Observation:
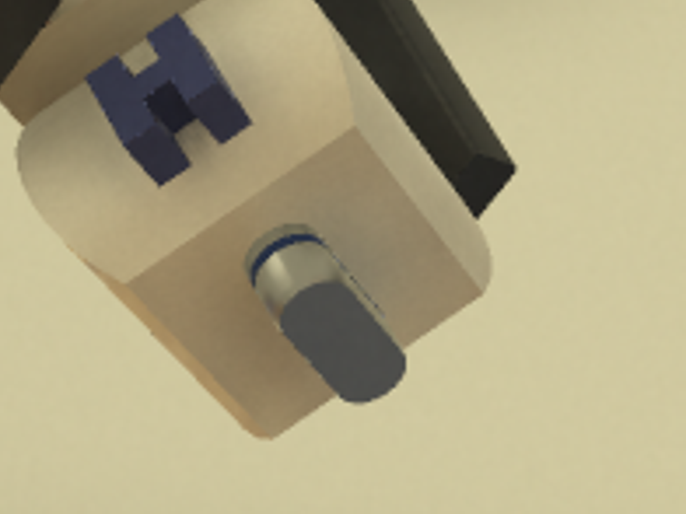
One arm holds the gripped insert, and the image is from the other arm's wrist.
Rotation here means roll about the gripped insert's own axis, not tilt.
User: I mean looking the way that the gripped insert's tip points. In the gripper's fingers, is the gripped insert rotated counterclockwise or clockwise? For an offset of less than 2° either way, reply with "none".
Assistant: Counterclockwise
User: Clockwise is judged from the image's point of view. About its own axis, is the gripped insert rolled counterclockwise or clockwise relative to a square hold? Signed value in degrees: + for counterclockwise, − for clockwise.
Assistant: -25
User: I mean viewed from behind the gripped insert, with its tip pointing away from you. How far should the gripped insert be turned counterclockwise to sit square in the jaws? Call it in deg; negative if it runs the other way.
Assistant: -25
